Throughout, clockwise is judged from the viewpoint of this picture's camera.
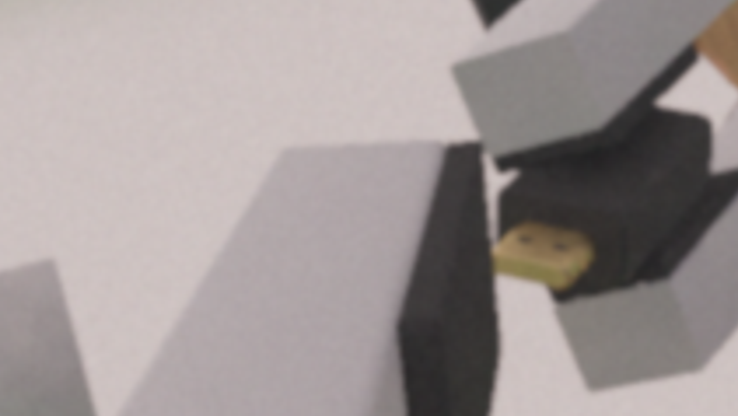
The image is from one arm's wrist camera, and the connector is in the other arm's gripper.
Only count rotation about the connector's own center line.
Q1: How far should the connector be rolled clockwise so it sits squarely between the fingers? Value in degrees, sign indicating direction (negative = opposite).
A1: -25
